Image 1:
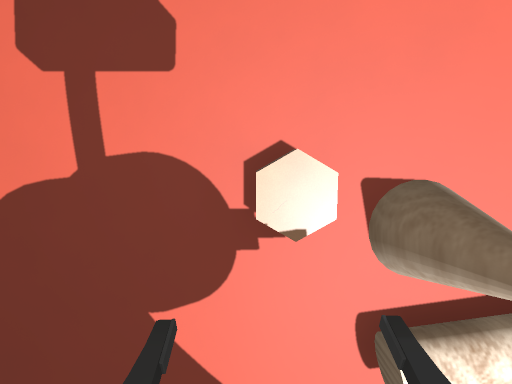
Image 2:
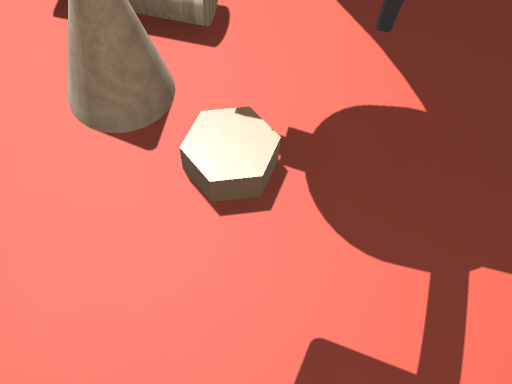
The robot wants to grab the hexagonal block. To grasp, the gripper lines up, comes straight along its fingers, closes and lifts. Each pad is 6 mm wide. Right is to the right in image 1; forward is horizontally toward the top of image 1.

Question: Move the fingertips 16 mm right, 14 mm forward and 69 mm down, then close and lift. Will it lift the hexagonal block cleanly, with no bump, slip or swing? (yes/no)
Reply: no
